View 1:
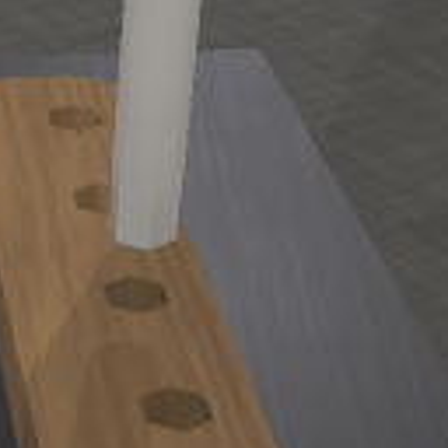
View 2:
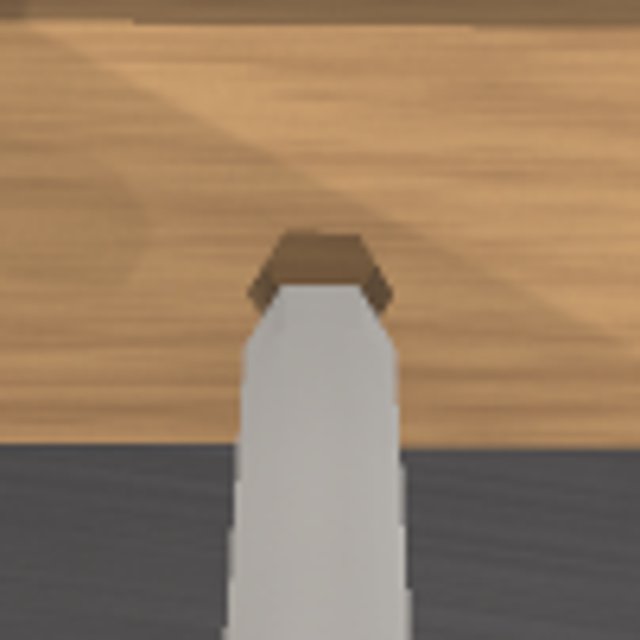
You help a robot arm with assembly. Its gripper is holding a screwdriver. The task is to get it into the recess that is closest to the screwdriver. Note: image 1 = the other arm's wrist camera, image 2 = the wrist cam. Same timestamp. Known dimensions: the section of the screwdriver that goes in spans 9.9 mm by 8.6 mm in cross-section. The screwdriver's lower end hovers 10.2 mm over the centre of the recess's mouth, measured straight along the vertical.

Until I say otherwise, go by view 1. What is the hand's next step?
It's lined up and straight, so slide it straight in.
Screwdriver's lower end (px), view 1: (141, 234)
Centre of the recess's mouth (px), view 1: (135, 294)
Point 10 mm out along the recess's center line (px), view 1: (141, 235)
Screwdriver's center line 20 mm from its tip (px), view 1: (152, 110)
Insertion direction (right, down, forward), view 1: [0.02, 0.86, 0.51]
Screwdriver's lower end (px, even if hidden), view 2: (319, 343)
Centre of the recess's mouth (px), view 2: (320, 294)
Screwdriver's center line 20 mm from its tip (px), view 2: (319, 451)
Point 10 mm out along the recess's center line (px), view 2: (320, 341)
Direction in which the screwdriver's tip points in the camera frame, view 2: [0.00, -0.34, 0.94]
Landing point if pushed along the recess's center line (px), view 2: (320, 295)
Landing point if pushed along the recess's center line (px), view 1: (136, 294)
